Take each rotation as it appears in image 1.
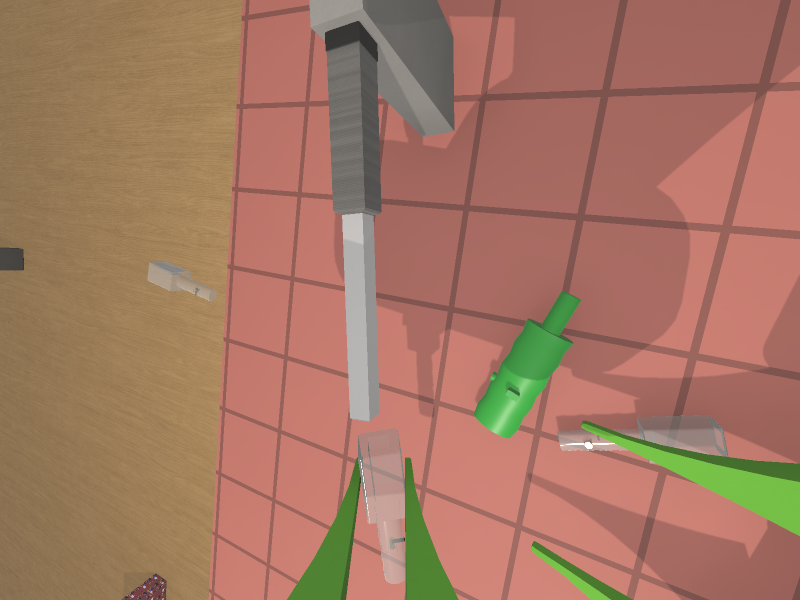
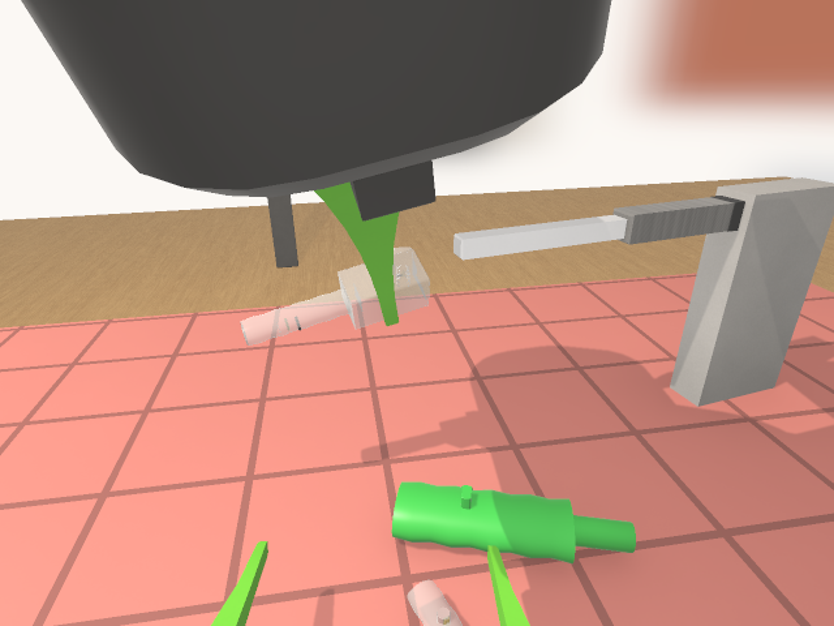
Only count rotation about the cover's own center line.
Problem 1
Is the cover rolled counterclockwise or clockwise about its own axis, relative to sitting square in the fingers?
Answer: counterclockwise
